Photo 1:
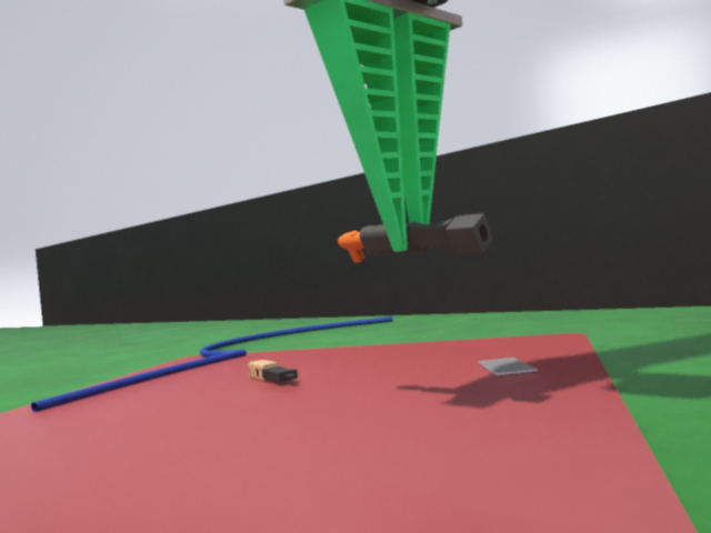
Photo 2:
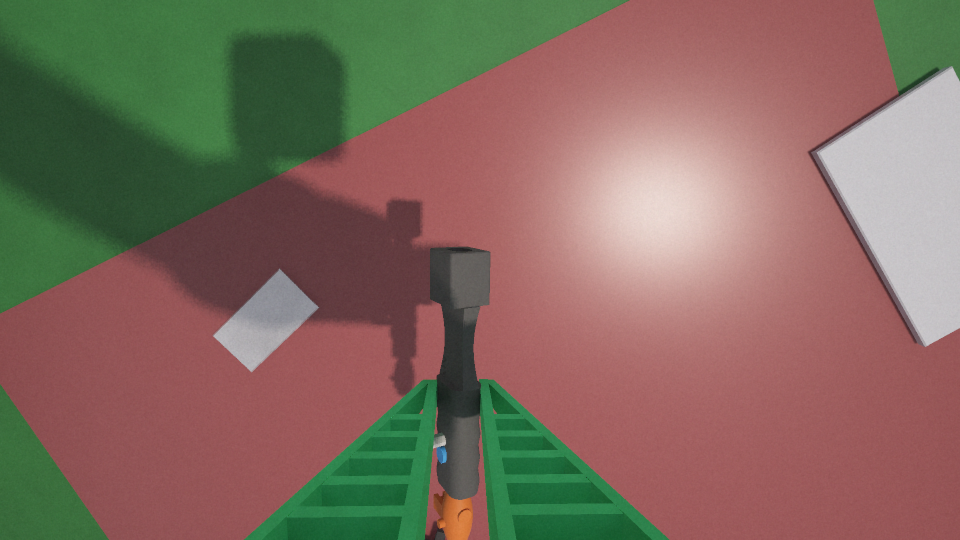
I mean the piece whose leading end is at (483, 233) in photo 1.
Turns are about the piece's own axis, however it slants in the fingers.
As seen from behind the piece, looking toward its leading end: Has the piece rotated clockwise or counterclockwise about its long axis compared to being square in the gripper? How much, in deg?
clockwise, 27 degrees
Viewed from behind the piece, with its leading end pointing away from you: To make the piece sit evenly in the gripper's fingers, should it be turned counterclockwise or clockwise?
counterclockwise
